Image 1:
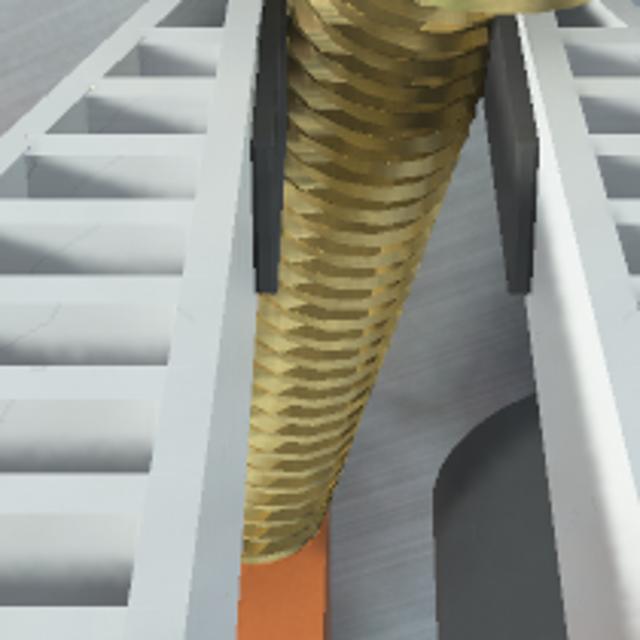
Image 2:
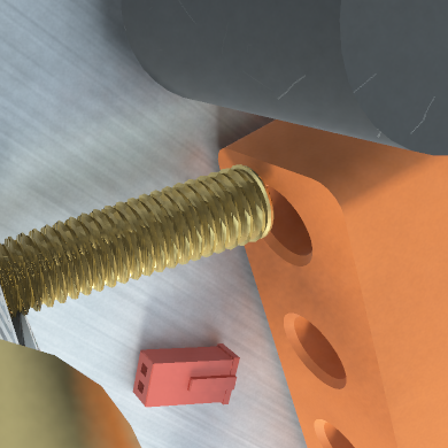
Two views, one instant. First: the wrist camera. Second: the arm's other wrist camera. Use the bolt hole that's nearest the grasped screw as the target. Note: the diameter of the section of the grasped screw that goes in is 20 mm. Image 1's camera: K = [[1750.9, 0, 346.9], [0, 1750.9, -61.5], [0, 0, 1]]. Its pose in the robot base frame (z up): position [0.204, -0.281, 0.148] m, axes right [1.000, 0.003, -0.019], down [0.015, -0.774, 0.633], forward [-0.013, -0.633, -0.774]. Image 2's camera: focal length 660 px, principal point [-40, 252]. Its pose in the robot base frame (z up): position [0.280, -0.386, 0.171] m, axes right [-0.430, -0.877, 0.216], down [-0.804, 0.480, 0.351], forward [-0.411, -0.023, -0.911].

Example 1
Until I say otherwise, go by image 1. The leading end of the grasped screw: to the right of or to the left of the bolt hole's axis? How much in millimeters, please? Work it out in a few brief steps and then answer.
Tip at [244, 493], bolt hole at [162, 519]
Gap along the axis ≈ 4.8 mm
Pushed straight in, it lands at [246, 516]
Its miss has a component of 83.1 px right
Scale that way ≈ 8.53 px/mm
Offset = 83.1 / 8.53 = 9.7 mm
So: Right, 9.7 mm
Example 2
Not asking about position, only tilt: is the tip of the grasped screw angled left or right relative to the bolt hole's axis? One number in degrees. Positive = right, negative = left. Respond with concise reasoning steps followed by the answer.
Tip at [244, 493]
50 mm back along its center line: [334, 207]
If it were straight, that would be at [227, 201]
The difference has a component of 106.2 px right
At about 10.15 px/mm, that's 106.2 / 10.15 = 10.5 mm
Its tail end leans asin(10.5 / 50) = 12° that way, so its tip points left
So: -12
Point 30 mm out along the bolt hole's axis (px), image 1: [145, 361]
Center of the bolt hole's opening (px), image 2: [277, 224]
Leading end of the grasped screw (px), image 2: [250, 201]
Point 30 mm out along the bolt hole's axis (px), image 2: [176, 280]
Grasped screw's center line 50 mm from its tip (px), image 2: [65, 260]
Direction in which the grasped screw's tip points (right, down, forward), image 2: [0.95, -0.30, 0.10]
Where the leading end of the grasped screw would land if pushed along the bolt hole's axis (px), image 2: [267, 192]
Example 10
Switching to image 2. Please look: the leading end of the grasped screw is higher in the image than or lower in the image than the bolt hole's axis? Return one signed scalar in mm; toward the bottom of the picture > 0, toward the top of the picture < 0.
-8.4
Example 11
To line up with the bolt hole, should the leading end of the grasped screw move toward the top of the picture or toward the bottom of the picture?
Down
